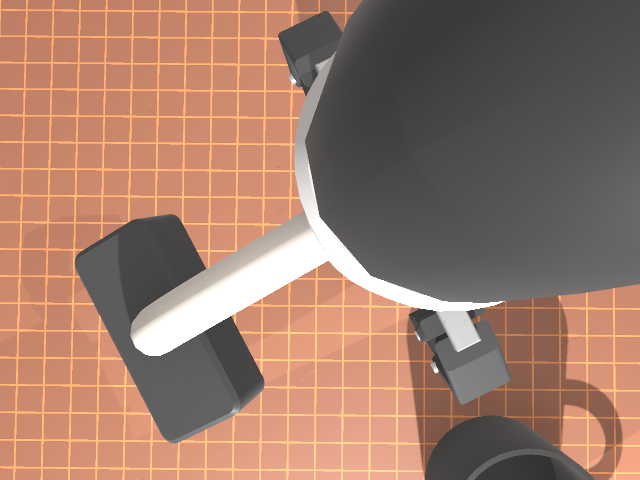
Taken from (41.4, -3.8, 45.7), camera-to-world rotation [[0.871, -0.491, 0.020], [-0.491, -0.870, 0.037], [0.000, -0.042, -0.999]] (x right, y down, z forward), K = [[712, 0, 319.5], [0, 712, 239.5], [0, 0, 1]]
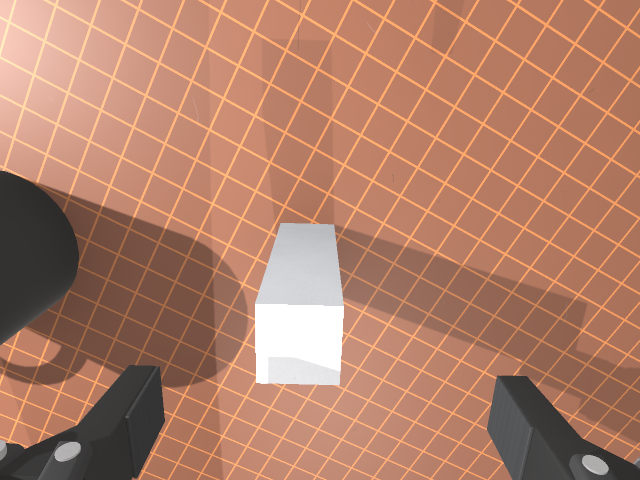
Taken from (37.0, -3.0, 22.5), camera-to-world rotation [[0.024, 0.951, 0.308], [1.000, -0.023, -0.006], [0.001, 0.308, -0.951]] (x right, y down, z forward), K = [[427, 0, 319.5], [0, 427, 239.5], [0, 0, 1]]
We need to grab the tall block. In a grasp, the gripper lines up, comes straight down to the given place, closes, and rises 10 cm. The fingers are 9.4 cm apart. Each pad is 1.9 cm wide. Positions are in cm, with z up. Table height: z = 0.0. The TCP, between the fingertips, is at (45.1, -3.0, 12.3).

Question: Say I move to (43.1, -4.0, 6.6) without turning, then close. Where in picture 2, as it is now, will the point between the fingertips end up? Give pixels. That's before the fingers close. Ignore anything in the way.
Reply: (299, 262)

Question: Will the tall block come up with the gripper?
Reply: Yes
